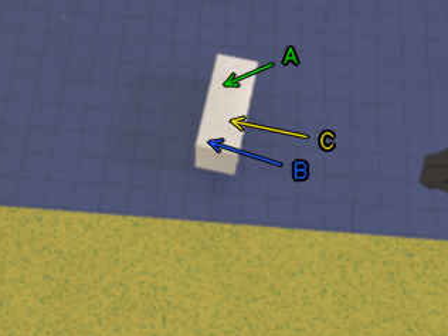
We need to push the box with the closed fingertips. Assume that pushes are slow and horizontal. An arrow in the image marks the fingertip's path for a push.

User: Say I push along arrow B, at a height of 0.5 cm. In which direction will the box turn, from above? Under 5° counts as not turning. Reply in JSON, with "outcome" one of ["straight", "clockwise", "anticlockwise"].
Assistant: {"outcome": "clockwise"}
